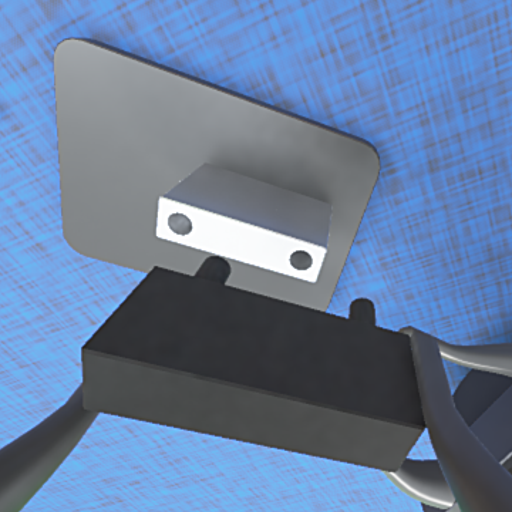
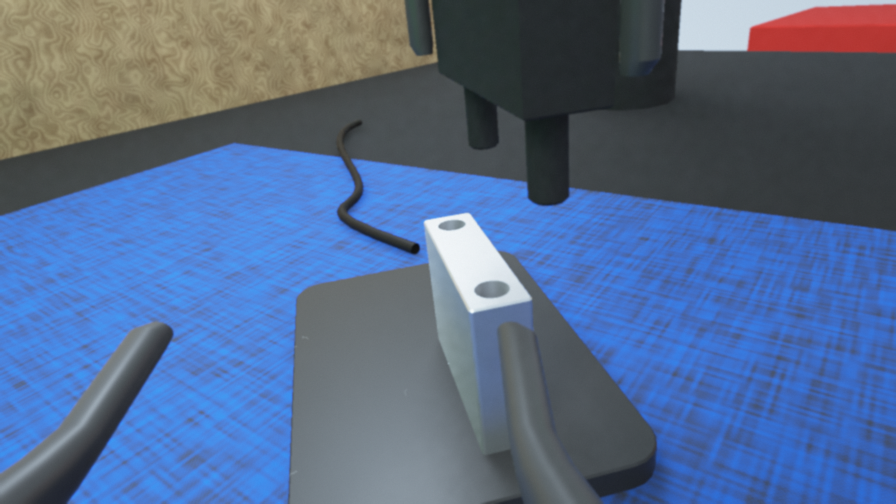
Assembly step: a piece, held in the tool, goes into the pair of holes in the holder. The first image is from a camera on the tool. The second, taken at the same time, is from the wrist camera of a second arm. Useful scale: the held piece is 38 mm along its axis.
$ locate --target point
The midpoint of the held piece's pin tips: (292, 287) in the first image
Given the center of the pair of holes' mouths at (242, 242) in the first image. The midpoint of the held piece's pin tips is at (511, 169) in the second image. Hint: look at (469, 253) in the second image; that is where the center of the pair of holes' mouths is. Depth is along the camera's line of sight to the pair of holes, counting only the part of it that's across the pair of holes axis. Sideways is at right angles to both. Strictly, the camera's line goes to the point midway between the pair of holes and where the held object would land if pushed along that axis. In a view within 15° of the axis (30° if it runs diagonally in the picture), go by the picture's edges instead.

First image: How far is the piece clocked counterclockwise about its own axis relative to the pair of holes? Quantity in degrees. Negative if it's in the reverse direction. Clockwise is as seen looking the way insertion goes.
1
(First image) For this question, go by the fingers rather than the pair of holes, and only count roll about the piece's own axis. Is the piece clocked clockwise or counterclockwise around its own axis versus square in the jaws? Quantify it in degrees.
clockwise, 19 degrees
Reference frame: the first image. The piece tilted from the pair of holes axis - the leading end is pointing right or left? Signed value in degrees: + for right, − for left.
0
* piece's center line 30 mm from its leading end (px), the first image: (268, 380)
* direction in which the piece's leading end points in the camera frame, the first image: [0.00, -0.53, 0.85]
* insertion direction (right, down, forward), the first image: [0.00, -0.53, 0.85]
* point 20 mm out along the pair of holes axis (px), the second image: (461, 167)
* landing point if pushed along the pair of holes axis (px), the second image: (517, 282)
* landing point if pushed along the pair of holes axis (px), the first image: (303, 244)
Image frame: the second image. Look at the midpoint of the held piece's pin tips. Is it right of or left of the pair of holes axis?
right
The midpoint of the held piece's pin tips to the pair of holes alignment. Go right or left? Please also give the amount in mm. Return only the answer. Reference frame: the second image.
left, 9.7 mm
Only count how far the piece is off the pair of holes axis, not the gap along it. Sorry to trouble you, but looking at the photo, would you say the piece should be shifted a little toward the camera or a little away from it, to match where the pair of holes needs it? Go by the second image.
away
